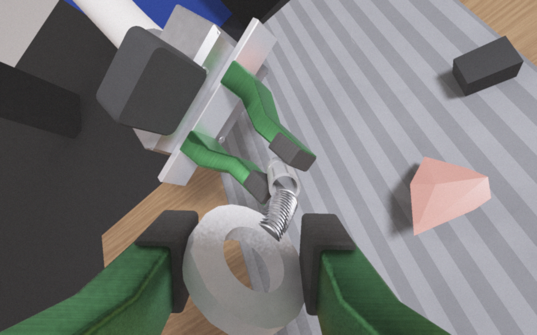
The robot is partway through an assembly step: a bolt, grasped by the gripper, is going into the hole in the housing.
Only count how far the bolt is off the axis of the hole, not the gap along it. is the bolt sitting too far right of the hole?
no
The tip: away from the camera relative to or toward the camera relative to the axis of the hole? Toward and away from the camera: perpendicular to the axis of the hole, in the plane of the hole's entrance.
Toward
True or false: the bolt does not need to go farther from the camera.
False
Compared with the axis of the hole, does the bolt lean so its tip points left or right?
Right
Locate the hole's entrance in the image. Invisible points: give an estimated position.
[284, 187]
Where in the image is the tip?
[285, 200]
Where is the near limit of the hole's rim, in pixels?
[281, 176]
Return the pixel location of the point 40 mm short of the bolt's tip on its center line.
[238, 279]
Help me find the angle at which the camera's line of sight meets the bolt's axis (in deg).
30 degrees
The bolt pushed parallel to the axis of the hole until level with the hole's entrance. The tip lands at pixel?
[281, 186]
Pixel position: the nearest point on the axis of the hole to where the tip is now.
[288, 201]
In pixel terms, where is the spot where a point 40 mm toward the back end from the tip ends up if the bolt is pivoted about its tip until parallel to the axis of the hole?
[304, 277]
